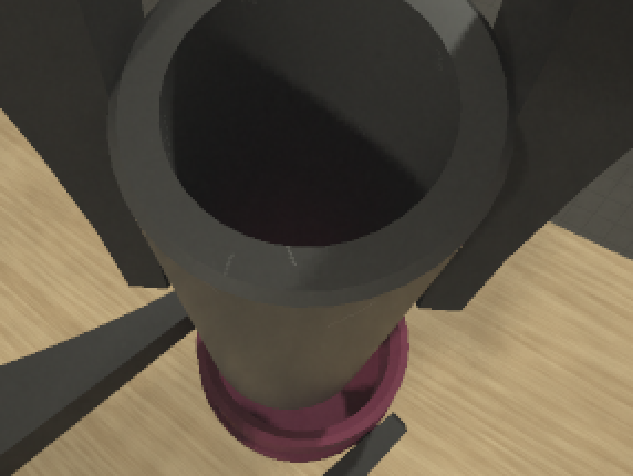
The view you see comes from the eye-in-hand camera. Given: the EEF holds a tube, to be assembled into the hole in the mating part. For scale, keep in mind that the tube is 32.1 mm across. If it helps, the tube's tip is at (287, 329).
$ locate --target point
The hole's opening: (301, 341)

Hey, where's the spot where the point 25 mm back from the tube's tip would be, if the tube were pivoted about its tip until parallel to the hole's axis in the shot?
(290, 292)
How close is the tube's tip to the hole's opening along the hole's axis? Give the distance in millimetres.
Unclear from nearly end-on: roughly 4 to 19 mm. A look from the side would help.
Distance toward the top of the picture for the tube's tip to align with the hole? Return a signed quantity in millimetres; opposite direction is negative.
0
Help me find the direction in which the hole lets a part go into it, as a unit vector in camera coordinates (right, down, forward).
[0.09, 0.23, 0.97]
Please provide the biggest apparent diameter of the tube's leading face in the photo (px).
160
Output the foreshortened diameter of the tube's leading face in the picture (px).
155
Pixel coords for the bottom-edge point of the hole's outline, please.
(303, 429)
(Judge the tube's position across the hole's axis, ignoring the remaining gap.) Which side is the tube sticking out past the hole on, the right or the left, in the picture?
left
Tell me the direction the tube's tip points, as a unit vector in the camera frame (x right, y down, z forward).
[0.09, 0.19, 0.98]
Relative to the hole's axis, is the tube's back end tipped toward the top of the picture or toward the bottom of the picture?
Down
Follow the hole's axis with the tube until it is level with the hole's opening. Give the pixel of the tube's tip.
(286, 340)
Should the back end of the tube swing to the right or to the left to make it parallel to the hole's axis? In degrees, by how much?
0 degrees
